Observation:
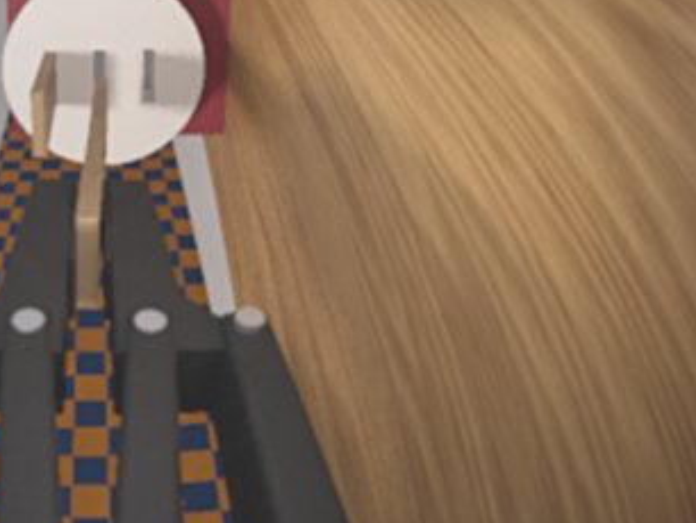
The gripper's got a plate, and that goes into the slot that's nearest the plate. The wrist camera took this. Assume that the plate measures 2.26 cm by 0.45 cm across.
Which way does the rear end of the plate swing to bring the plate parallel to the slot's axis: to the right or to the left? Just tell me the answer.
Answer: right

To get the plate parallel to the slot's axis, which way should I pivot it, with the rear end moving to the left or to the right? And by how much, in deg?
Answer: right, 3 deg

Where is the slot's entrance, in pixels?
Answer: [99, 76]

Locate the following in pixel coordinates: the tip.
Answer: [101, 109]

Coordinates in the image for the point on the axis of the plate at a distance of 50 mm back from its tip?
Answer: [95, 174]

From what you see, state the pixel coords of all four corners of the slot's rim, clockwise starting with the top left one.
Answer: [93, 49], [105, 49], [106, 103], [94, 103]

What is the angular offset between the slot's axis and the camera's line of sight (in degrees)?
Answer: 16 deg

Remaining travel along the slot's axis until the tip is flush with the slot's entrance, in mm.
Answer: Unclear at this size: roughly 21 to 45 mm. A closer look would settle it.

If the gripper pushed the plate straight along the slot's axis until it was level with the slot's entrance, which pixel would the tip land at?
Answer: [100, 76]

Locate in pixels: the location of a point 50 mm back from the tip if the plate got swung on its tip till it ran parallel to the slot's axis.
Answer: [104, 173]
